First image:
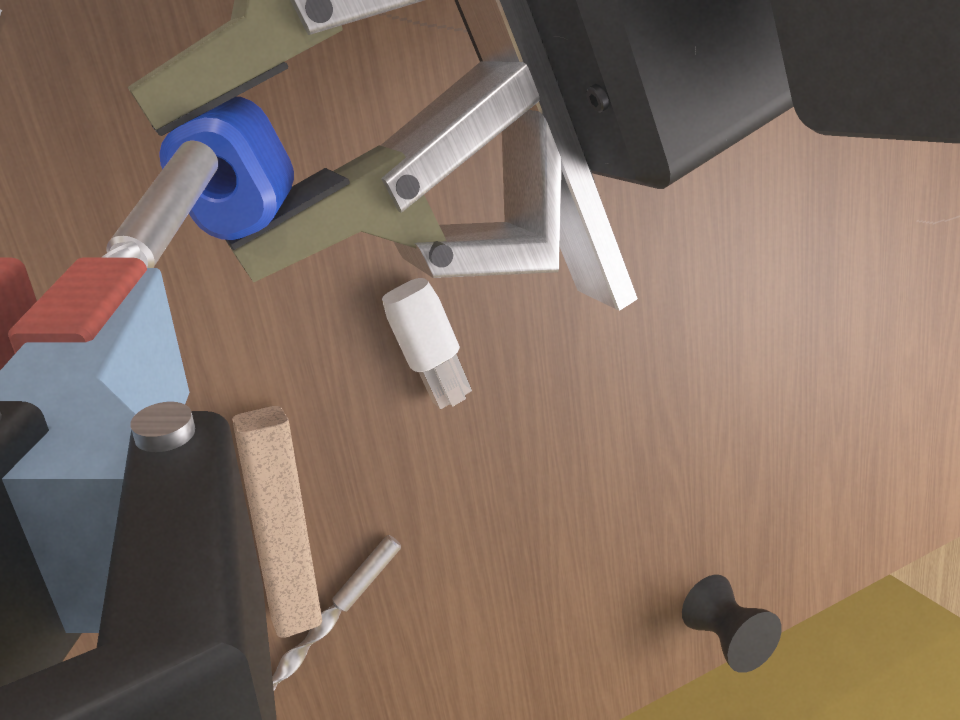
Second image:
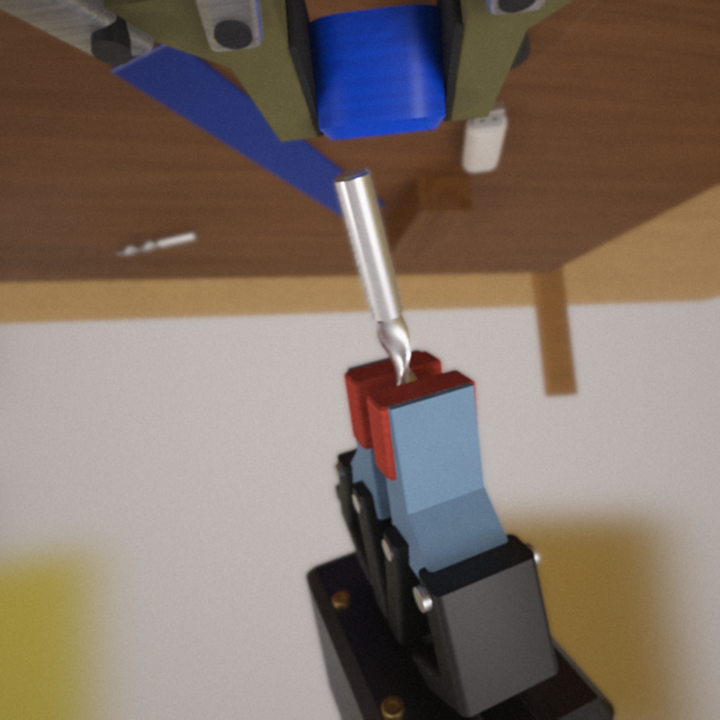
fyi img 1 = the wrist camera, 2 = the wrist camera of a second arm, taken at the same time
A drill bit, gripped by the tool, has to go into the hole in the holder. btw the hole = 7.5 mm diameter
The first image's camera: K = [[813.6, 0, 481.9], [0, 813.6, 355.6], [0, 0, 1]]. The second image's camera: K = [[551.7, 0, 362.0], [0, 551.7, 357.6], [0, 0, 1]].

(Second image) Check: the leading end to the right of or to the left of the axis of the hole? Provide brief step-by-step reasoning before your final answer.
Leading end at (351, 172), hole at (376, 135)
Gap along the axis ≈ 5.5 mm
Pushed straight in, it lands at (347, 138)
Its miss has a component of 29.0 px to the left
Scale that way ≈ 5.99 px/mm
Offset = 29.0 / 5.99 = 4.8 mm
=> left
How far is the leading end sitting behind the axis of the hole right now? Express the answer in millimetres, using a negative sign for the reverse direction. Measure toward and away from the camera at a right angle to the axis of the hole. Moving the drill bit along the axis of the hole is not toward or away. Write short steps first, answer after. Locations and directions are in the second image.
The second image: leading end at (351, 172), hole at (376, 135)
The first image: leading end at (199, 157), hole at (213, 178)
Let g be the gap along the axis, d the offset away from the second image's camera, and s the offset to the right in the second image
s ≈ -4.8 mm
In the second image it looks 5.4 mm out along the axis: 1.0 g + 0.01 d = 5.4
In the first image it looks -1.1 mm out along the axis: 0.43 g + 0.83 d + 0.35 s = -1.1
Solving: g = 5.4 mm, d = -2.1 mm
=> -2.1
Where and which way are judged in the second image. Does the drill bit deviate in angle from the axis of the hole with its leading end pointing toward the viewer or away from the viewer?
toward
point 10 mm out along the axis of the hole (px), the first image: (195, 199)
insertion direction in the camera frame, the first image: [0.00, -0.51, 0.86]
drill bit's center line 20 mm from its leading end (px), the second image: (378, 280)
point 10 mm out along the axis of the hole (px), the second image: (381, 196)
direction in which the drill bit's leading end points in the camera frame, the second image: [-0.25, -0.84, -0.48]
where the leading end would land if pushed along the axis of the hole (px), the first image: (209, 147)
